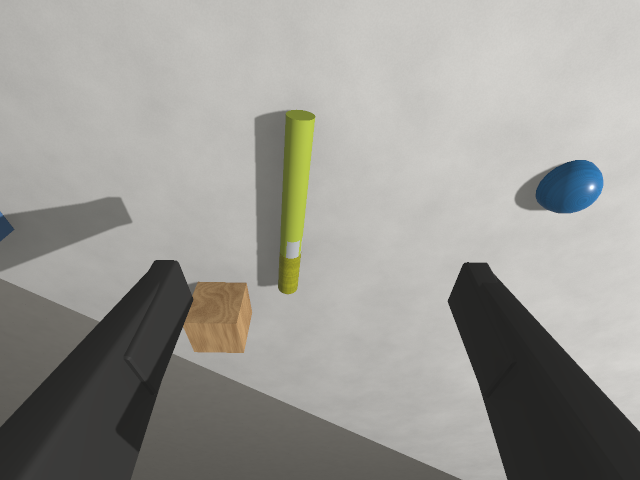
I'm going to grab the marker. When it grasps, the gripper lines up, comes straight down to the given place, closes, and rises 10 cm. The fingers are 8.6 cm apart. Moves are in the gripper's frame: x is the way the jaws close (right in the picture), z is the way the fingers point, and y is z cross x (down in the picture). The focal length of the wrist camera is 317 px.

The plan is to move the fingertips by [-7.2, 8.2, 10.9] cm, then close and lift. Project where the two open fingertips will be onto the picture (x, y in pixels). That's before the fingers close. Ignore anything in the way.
[167, 246] and [281, 246]

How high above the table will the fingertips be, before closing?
0.4 cm

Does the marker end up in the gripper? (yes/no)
no

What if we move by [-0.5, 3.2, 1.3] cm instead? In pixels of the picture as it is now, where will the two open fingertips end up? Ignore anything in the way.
[205, 309] and [410, 310]

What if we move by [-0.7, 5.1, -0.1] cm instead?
[202, 363] and [404, 364]
